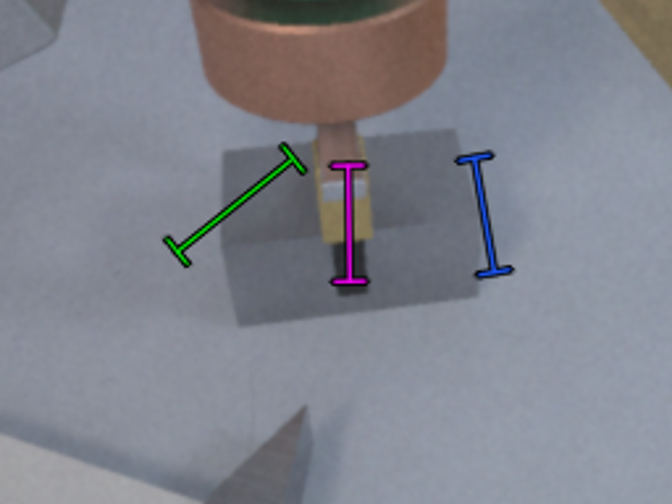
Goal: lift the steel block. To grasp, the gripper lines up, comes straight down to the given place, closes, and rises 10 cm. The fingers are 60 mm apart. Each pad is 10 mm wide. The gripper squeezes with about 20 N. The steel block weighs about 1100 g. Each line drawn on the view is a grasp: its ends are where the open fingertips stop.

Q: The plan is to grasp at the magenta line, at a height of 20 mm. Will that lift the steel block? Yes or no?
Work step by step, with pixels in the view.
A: Open fingertips: (348, 165) and (349, 281)
Way in: clear.
The fingers overlap it by 17 mm from their tips.
Width at the pads: 49 mm
Once gripped, the pads press on it about 5° from head-on.
Weight: about 1100 g
Center of mass: (350, 224), 1 mm horizontally from the middle of where it's gripped
The pads can hold that.
Answer: Yes
